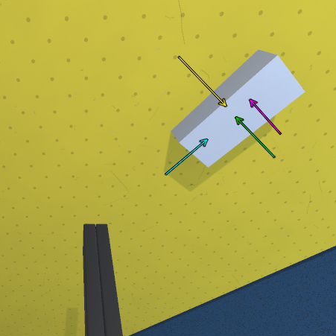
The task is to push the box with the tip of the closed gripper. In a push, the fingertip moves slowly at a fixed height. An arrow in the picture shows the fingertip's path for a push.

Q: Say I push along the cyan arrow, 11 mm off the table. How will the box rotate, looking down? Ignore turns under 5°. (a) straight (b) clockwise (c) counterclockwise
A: a
